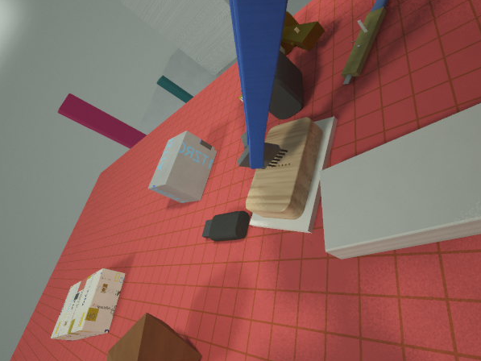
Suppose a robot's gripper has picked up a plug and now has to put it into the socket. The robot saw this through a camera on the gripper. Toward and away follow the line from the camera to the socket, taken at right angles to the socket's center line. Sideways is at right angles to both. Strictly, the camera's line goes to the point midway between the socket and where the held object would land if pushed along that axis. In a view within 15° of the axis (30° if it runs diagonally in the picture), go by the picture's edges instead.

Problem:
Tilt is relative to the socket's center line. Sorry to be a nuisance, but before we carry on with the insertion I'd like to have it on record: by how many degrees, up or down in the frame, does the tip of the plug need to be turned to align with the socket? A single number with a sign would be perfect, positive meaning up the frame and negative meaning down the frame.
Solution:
-21°

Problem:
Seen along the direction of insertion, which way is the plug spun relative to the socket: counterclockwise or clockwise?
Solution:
It's spun counterclockwise.

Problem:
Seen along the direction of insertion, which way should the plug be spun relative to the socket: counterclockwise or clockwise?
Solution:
It should be spun clockwise.

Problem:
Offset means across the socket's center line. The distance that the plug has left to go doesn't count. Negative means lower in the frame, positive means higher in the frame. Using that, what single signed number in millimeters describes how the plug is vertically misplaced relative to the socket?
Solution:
+3 mm

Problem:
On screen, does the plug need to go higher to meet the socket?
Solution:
No

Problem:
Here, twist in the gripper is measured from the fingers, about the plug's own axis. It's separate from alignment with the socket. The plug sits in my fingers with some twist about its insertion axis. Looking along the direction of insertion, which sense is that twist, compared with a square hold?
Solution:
Clockwise
